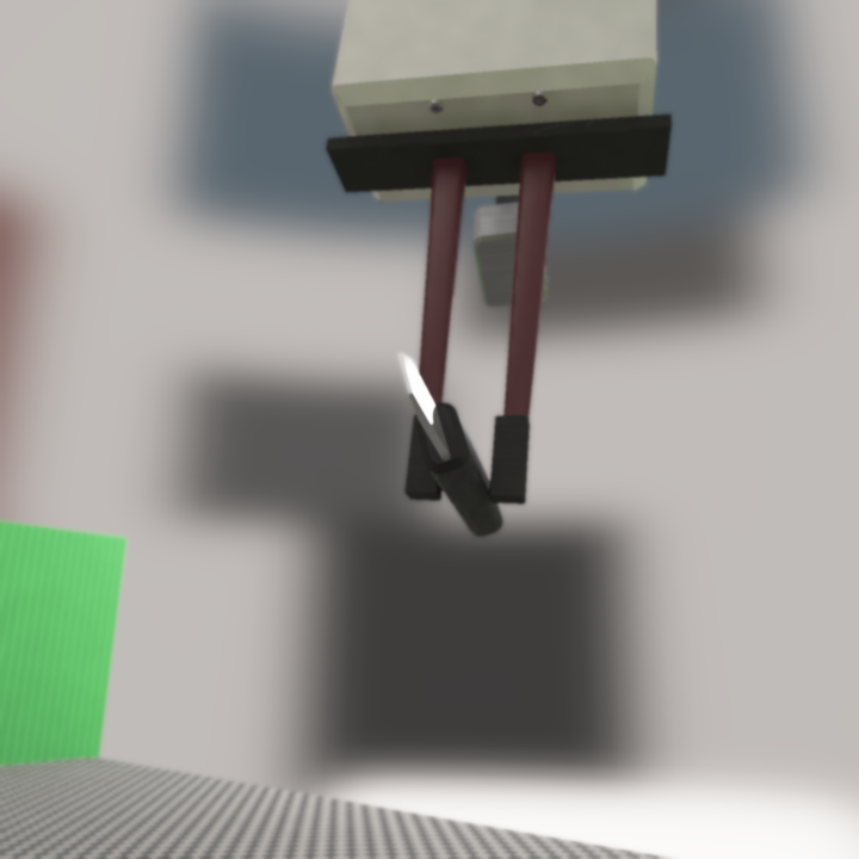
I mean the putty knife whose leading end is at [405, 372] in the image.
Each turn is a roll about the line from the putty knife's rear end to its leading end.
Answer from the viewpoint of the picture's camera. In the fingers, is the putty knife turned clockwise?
No
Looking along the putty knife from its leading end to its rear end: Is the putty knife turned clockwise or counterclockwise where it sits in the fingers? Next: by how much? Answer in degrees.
21 degrees counterclockwise
